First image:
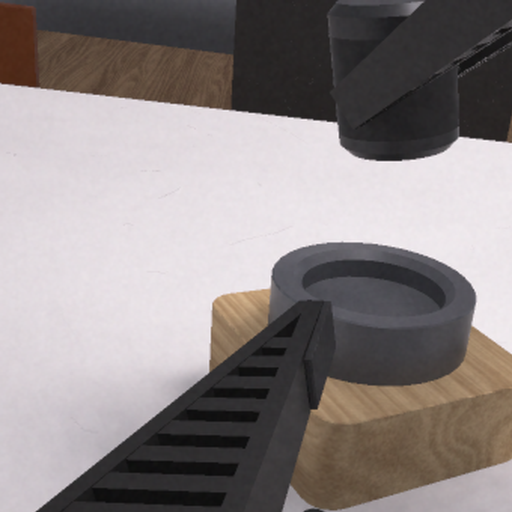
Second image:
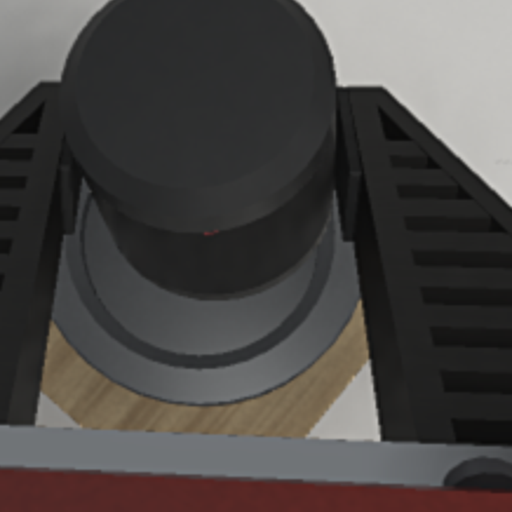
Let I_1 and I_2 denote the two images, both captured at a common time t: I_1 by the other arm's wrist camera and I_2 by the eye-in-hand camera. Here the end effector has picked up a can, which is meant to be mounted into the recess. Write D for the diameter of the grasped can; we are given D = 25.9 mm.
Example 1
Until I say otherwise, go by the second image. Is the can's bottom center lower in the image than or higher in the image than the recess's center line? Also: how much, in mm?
0 mm

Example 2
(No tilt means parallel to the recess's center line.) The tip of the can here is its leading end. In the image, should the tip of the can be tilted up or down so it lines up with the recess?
up

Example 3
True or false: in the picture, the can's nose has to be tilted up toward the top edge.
True

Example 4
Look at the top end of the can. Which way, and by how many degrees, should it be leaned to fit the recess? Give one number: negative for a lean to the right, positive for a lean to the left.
-3°

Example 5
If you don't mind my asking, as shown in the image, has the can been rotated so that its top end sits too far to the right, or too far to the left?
Its top end sits 3° too far to the left.
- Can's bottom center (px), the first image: (399, 147)
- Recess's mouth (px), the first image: (375, 280)
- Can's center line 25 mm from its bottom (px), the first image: (392, 25)
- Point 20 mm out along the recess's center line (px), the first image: (387, 197)
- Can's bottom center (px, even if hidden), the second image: (217, 196)
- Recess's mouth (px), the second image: (197, 232)
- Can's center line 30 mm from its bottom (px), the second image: (193, 78)
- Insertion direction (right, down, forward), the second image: [0.14, 0.21, 0.97]
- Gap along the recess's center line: 30 mm
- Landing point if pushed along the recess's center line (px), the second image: (222, 234)
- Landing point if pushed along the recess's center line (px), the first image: (381, 275)
